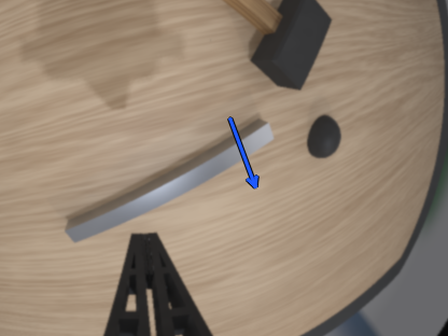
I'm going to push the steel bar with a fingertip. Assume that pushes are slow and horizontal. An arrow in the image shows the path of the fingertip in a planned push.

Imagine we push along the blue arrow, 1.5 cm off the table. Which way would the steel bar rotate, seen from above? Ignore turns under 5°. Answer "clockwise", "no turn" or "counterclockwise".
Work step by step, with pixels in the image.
The push goes from (230, 118) to (255, 186).
In the image, it goes mostly down.
The center of mass is at (168, 186).
The push's line passes right of the center of mass.
Pushing down, right of the center of mass, turns it clockwise.
Answer: clockwise
